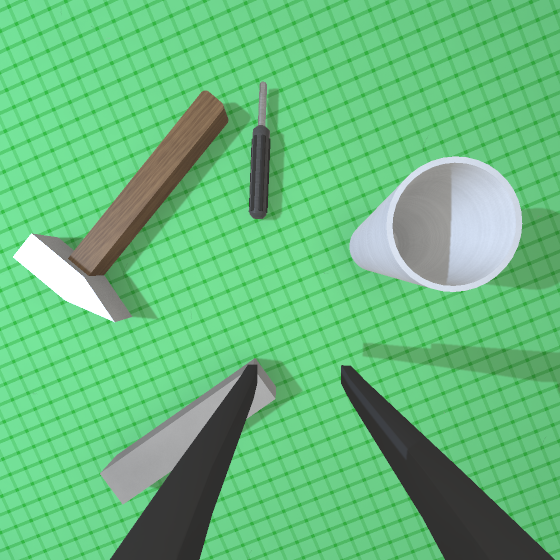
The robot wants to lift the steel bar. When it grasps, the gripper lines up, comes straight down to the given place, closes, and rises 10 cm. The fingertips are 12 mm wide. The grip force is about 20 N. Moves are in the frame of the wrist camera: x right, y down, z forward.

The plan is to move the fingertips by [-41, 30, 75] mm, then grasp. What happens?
It slips out as the fingers close.
